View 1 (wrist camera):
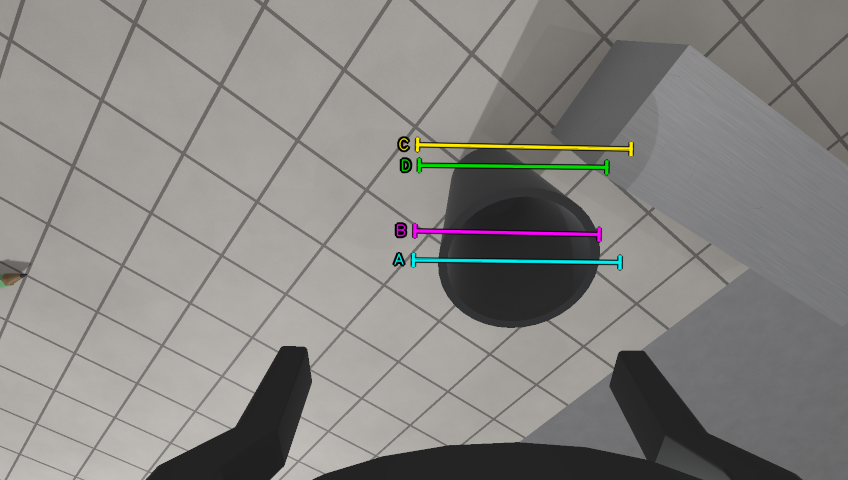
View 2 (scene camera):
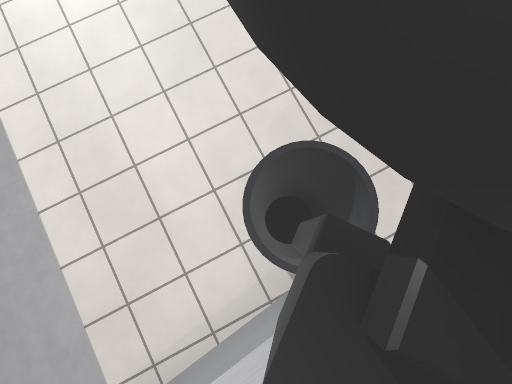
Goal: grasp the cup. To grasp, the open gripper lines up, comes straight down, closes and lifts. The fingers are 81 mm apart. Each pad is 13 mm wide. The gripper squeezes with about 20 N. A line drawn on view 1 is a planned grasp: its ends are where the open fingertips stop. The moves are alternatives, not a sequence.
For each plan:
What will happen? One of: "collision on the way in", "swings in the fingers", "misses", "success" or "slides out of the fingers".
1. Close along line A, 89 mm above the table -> success
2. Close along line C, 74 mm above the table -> misses
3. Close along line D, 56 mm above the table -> collision on the way in
